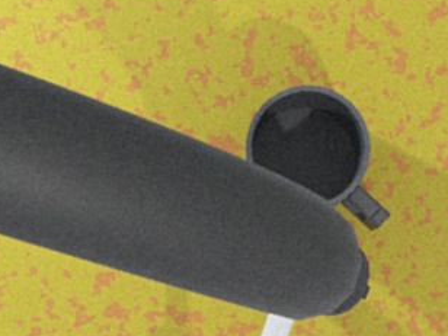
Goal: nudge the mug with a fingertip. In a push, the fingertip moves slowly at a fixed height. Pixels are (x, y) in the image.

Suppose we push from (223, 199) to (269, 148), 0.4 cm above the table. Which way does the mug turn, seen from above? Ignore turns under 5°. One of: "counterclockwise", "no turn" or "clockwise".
clockwise
